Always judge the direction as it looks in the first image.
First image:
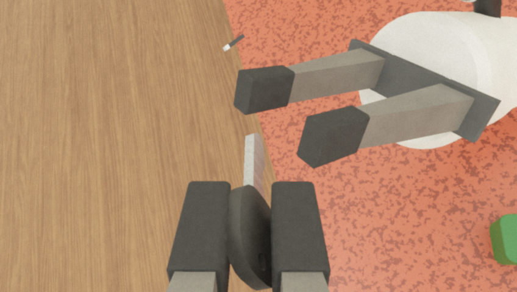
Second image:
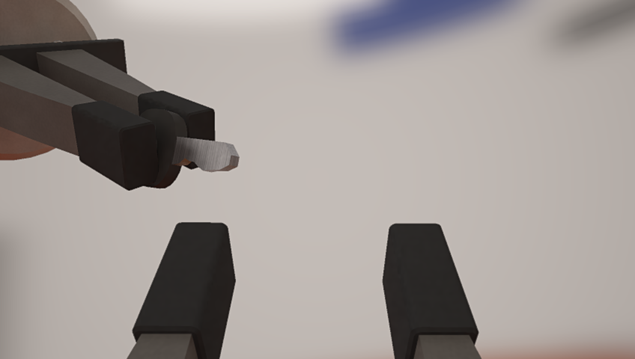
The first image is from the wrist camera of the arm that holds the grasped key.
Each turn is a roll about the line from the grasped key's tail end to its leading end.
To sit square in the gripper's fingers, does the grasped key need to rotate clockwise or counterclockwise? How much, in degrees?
25° clockwise
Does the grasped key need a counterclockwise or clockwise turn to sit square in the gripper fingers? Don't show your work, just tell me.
Clockwise
